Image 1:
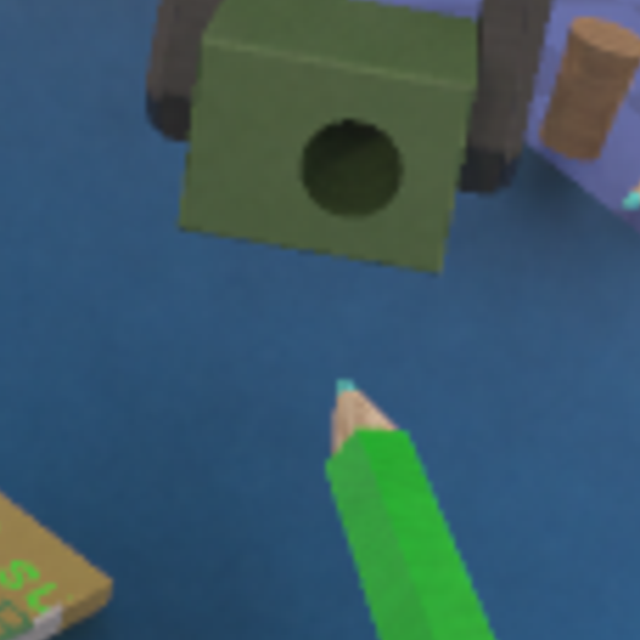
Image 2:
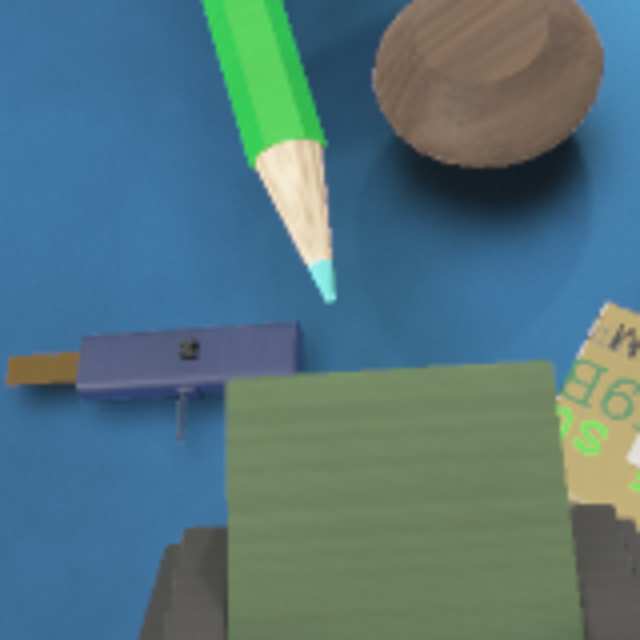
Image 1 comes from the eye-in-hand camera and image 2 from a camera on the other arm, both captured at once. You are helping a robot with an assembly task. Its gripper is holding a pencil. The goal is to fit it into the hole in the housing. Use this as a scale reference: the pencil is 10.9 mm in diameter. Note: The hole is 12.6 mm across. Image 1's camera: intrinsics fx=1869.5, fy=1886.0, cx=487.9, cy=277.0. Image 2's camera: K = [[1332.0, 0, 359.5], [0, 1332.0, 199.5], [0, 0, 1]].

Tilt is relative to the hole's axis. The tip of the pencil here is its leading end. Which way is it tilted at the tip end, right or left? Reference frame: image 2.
right
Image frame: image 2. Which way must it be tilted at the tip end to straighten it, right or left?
left
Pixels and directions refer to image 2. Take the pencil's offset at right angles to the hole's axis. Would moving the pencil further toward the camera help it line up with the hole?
Yes
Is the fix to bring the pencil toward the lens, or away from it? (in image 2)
Toward the lens, 19.6 mm.
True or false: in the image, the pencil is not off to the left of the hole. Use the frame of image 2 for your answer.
False
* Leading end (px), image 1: (342, 383)
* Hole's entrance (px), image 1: (351, 169)
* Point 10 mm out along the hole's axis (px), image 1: (345, 196)
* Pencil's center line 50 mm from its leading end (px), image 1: (426, 608)
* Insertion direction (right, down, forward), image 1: [0.01, -0.36, 0.93]
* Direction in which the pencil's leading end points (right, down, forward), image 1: [-0.23, -0.36, 0.90]
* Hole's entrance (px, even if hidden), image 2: (359, 403)
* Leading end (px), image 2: (331, 302)
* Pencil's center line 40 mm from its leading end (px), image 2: (254, 44)
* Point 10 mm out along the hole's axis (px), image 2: (354, 318)
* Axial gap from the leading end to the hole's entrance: 19.1 mm
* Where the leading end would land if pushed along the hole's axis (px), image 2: (337, 447)
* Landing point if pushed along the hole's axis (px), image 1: (354, 319)
